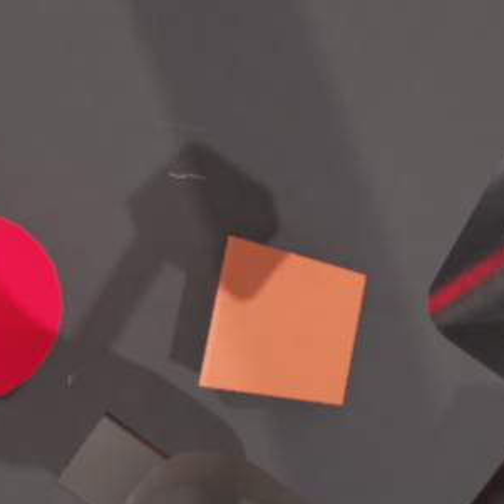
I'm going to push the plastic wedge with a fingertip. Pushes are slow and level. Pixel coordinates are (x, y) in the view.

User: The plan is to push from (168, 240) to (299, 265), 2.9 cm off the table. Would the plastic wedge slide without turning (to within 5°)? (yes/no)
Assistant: no

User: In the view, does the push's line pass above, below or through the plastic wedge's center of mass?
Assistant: Above it

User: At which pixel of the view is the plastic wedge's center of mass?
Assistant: (267, 322)
